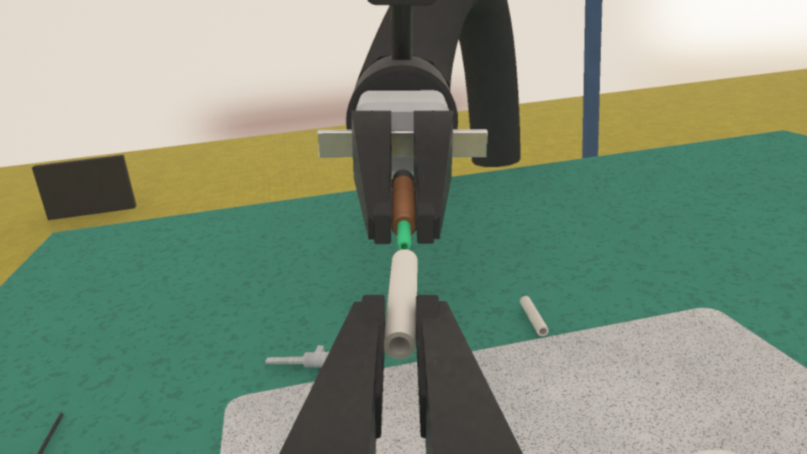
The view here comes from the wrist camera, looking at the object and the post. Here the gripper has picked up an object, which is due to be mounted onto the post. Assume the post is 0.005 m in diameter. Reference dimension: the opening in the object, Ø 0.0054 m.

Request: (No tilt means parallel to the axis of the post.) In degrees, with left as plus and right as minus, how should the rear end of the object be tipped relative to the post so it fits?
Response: -2°
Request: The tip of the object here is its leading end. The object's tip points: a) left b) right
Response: b
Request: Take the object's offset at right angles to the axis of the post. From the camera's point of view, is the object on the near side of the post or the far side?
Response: The near side.
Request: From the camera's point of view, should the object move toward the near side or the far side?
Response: Toward the far side.
